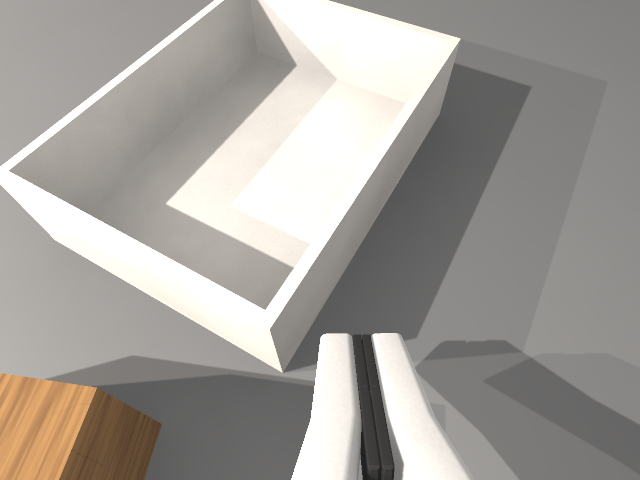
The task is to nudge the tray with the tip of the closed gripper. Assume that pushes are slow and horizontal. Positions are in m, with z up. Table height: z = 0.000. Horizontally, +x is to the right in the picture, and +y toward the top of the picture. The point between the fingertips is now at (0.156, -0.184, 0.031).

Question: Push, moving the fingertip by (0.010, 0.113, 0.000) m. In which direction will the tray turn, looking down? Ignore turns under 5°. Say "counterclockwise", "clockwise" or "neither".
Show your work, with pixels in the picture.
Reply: The push goes from (360, 352) to (370, 87).
In the picture, it goes mostly up.
The center of mass is at (262, 149). Projected to the push's height, it's at (256, 117).
The push's line passes right of the center of mass.
Pushing up, right of the center of mass, turns it counterclockwise.
Answer: counterclockwise
